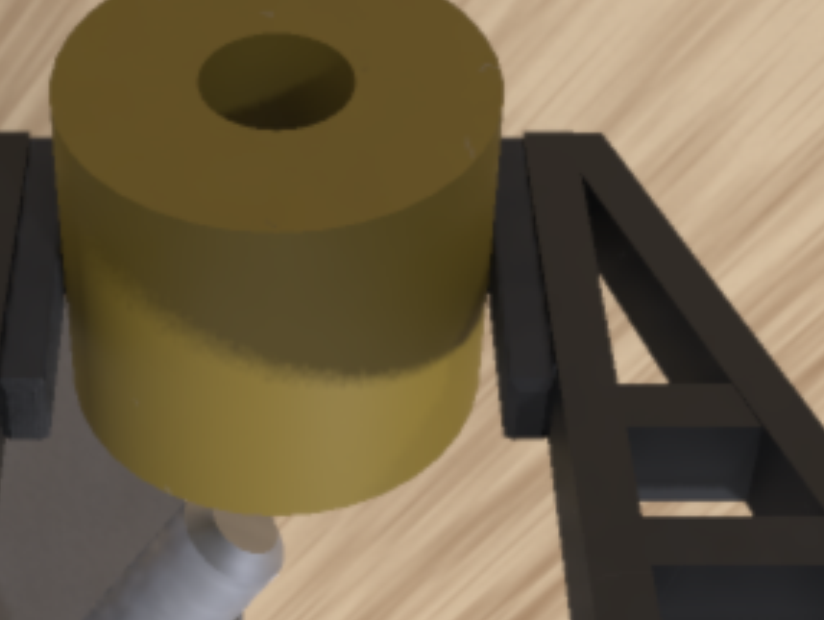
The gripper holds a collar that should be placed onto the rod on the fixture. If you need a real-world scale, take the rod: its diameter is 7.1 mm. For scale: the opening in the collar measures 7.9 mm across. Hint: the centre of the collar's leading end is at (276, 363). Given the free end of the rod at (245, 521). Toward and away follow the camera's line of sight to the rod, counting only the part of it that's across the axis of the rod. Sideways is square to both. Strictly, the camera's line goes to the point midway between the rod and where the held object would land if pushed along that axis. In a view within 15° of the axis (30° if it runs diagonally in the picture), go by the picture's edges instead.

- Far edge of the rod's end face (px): (261, 503)
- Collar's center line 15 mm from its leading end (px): (276, 158)
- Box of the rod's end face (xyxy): [213, 490, 277, 554]
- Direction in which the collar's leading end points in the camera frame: [0.00, 0.76, 0.65]
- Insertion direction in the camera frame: [-0.52, 0.66, 0.54]
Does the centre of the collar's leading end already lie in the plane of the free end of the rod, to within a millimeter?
No
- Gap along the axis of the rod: 12.4 mm
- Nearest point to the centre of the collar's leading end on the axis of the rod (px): (358, 398)
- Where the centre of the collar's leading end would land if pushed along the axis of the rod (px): (166, 491)
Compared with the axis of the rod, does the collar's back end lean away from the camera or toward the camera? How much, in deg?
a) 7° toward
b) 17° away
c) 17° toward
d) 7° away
c
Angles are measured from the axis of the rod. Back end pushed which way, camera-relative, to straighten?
Away from the camera.
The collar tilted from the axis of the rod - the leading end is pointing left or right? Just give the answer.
Right
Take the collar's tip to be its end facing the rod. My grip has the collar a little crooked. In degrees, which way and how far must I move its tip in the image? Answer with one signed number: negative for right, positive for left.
27°
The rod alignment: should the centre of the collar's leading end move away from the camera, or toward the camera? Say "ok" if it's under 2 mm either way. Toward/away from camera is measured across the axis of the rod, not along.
Away
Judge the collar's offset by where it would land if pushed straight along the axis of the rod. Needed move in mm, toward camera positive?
-2.7 mm
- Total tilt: 32°
